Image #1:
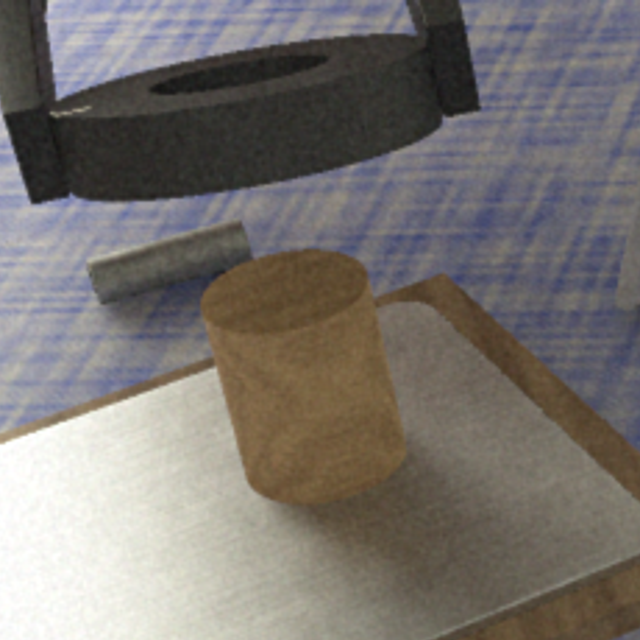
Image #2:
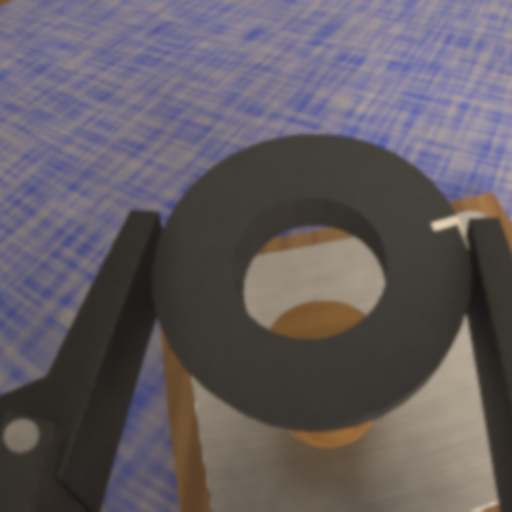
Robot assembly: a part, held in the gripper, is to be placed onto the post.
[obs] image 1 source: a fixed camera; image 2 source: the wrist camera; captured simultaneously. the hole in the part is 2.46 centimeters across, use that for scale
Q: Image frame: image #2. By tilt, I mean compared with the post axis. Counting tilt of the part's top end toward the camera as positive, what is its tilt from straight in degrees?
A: 16°

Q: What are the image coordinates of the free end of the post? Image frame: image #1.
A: (284, 290)

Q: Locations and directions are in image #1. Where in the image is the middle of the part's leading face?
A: (257, 155)

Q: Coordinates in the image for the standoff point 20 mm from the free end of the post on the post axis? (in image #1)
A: (252, 161)

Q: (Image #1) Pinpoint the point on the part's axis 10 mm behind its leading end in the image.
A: (241, 81)

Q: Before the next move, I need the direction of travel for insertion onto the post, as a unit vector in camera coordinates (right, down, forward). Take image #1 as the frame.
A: [0.09, 0.80, 0.60]

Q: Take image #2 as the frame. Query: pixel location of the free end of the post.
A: (323, 346)

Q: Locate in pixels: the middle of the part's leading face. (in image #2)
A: (314, 288)

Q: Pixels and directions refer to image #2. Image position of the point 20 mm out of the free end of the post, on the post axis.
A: (319, 290)

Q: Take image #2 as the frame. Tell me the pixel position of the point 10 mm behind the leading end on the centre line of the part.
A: (309, 267)

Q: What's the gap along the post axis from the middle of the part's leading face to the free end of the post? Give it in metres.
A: 0.0207 m

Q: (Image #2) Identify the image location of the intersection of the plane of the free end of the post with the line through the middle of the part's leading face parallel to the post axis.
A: (318, 347)

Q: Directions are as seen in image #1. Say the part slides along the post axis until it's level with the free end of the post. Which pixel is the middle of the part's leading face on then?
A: (290, 289)
